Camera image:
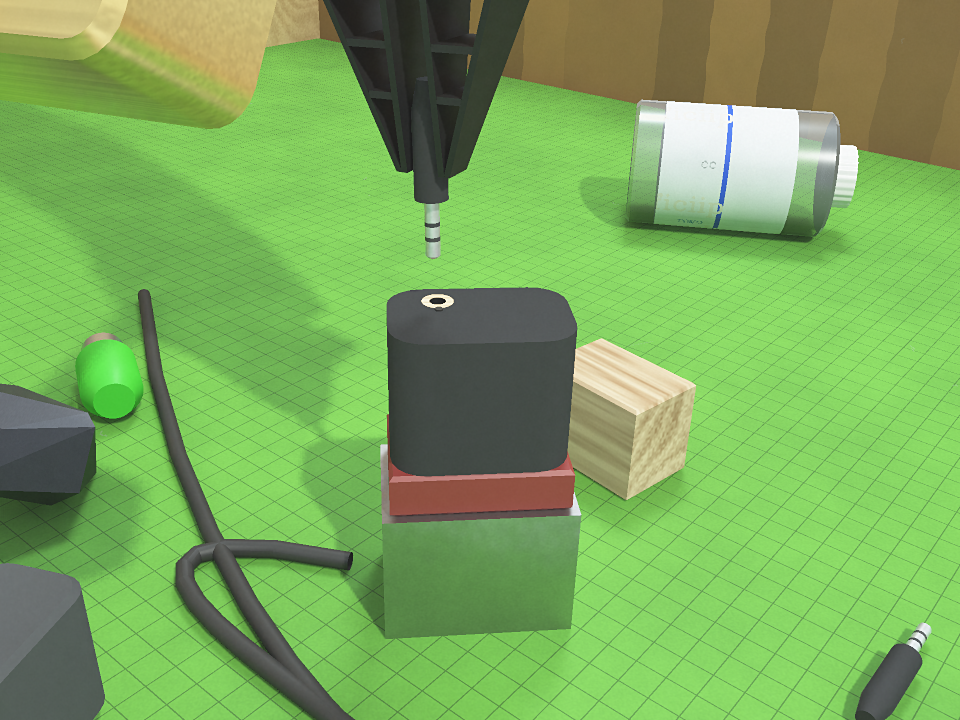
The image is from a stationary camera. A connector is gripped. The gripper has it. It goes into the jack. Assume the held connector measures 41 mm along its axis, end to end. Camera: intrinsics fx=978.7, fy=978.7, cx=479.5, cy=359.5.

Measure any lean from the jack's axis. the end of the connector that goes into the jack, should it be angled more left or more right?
left
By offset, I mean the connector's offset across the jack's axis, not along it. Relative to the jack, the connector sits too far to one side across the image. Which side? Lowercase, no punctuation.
left
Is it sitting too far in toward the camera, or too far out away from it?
Too far in toward the camera
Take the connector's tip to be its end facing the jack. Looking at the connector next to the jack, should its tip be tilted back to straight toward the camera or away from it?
Its tip should be tilted back away from the camera.
